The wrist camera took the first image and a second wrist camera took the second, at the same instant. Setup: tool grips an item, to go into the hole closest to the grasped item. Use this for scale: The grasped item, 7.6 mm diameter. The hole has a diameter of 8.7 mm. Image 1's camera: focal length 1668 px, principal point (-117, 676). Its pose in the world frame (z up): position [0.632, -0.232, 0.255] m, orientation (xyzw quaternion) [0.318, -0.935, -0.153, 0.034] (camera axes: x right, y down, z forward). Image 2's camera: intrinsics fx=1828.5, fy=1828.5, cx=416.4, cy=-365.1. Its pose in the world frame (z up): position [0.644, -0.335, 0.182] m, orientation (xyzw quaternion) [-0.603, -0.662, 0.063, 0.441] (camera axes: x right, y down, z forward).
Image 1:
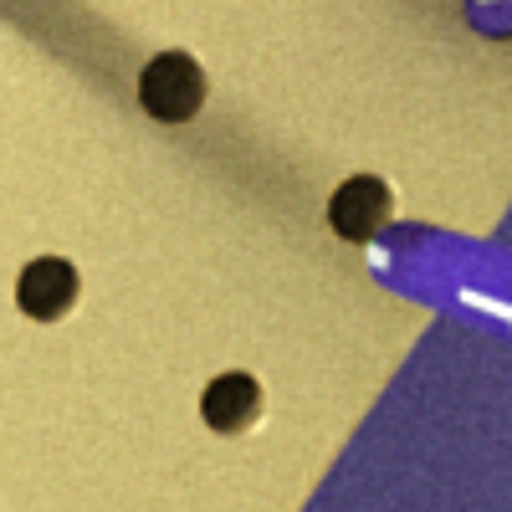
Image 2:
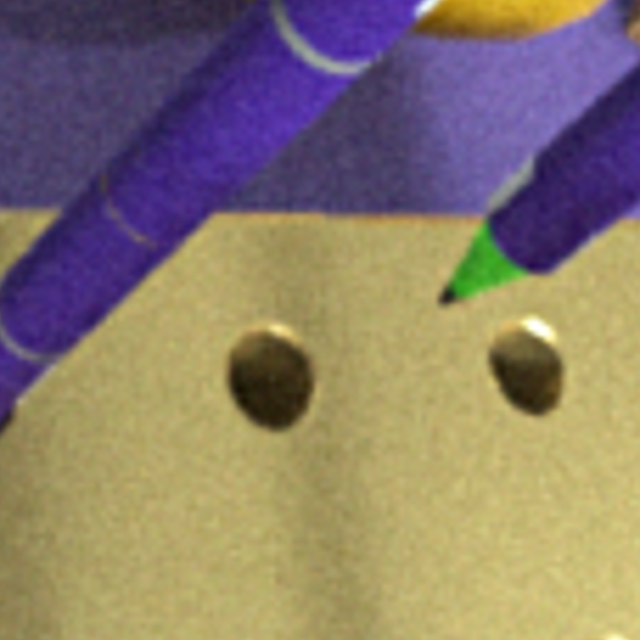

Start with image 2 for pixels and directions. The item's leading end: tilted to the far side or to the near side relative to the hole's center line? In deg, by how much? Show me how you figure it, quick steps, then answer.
If it were straight, the item would be seen about 40° from end-on
It's seen about 42° from end-on
Its tail end leans 42 - 40 = 2° to the far side, so its leading end points to the near side
Answer: Near side, 2 degrees

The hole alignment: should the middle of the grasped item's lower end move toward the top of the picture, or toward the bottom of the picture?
Up

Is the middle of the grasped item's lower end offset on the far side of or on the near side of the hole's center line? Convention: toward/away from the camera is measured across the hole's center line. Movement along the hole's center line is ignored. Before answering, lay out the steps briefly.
Image 2: leading end at (441, 302), hole at (272, 376)
Image 1: leading end at (371, 244), hole at (363, 209)
Let g be the gap along the axis, d the offset away from image 2's camera, and s the offset downward in image 2
s ≈ 3.7 mm
In image 2 it looks 14.2 mm out along the axis: 0.56 g + 0.83 d - 0.02 s = 14.2
In image 1 it looks 3.5 mm across the axis (down is positive): 0.99 d + 0.14 s = 3.5
Solving: g = 21.0 mm, d = 3.0 mm
Answer: Far side

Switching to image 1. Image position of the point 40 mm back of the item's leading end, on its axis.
(492, 288)

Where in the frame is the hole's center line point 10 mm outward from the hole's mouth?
(383, 212)

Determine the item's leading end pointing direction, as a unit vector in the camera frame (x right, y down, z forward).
[0.00, -0.34, 0.94]

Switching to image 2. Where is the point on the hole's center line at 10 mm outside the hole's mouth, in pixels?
(326, 333)

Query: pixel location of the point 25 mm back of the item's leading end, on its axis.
(616, 152)

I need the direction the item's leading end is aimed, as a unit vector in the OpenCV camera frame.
[-0.51, 0.65, 0.57]

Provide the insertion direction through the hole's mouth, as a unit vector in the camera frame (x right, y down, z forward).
[-0.51, 0.61, 0.60]

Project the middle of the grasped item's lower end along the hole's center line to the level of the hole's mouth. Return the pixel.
(320, 395)

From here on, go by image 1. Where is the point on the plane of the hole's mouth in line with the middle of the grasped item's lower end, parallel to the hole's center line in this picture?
(330, 233)
